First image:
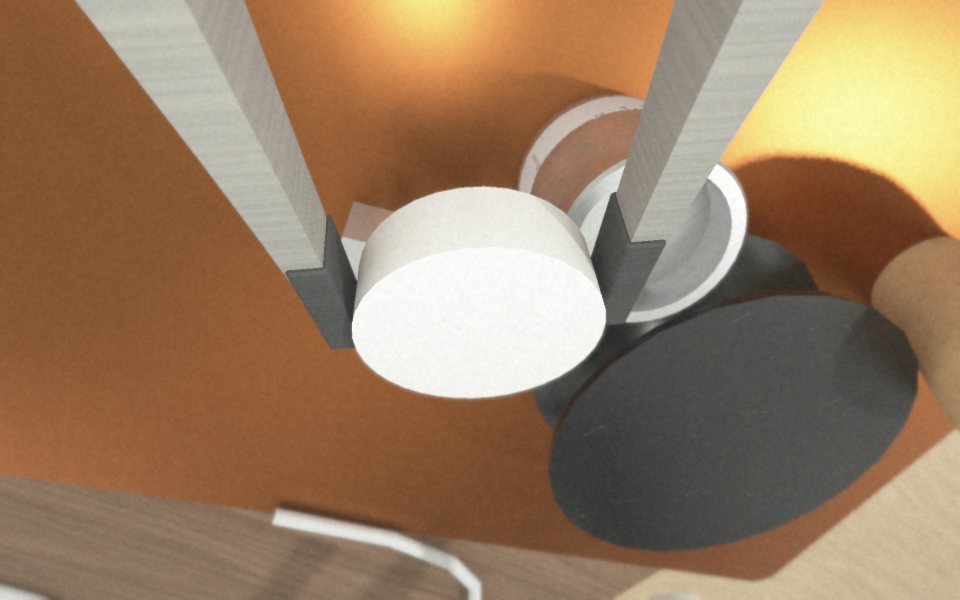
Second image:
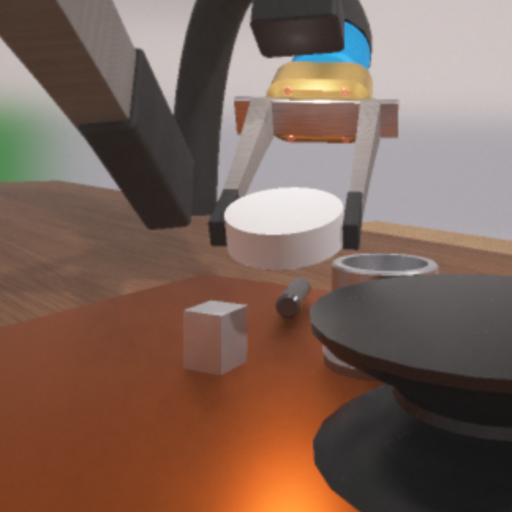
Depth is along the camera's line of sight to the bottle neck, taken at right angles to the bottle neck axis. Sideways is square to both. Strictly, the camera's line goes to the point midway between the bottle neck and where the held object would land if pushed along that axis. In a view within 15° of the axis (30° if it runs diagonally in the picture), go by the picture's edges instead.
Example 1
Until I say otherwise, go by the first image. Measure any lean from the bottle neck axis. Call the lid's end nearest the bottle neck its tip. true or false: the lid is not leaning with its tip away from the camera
true
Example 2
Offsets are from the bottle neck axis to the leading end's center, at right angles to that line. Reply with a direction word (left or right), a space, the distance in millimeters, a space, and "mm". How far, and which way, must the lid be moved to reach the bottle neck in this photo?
right 40 mm
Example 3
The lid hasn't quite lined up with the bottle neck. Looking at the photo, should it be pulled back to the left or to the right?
It should be pulled back to the right.
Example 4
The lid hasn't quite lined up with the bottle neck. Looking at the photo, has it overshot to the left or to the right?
It has overshot to the left.
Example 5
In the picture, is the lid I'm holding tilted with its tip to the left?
No
